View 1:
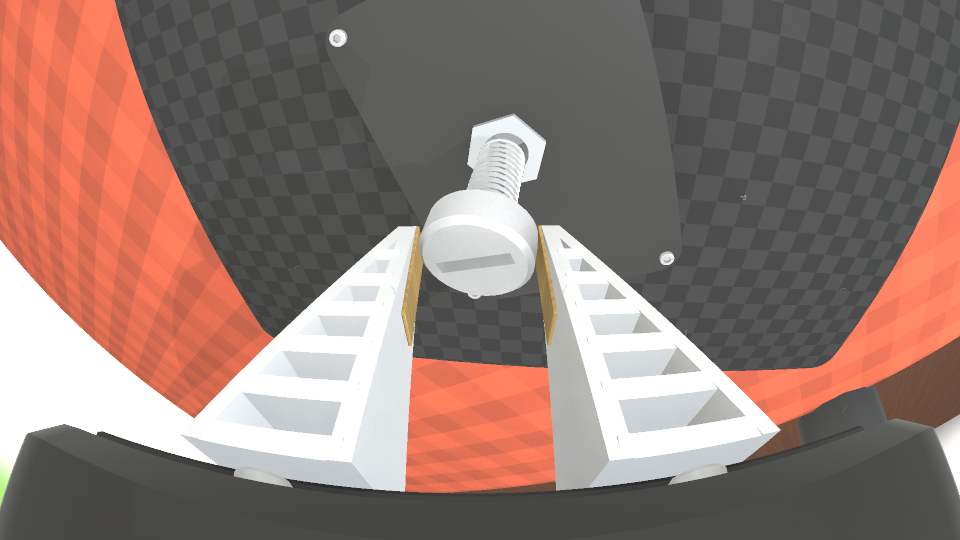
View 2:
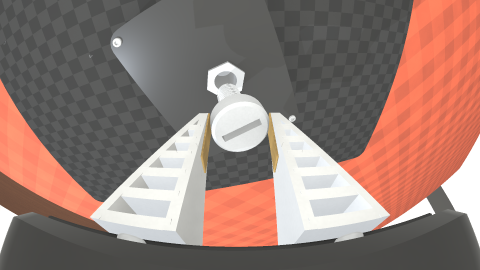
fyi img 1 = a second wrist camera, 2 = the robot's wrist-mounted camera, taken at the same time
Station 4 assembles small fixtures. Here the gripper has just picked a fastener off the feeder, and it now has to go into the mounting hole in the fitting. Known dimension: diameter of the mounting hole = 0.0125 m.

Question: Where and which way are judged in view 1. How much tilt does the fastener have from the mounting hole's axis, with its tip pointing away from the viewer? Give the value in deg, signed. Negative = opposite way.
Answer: -8.4
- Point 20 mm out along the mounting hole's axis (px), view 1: (496, 191)
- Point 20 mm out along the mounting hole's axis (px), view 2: (230, 101)

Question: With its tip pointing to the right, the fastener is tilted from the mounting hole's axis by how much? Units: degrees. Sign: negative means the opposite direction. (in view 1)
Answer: +0.9
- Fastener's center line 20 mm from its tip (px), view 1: (488, 210)
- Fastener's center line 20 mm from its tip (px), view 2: (234, 111)

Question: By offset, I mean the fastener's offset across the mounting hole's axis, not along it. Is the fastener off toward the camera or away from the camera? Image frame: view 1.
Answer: toward the camera
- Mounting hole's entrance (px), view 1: (505, 153)
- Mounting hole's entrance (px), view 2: (225, 81)
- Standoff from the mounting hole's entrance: 8.1 mm
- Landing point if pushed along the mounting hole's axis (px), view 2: (226, 85)
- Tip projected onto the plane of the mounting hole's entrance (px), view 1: (505, 144)
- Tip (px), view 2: (227, 93)
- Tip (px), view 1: (502, 157)
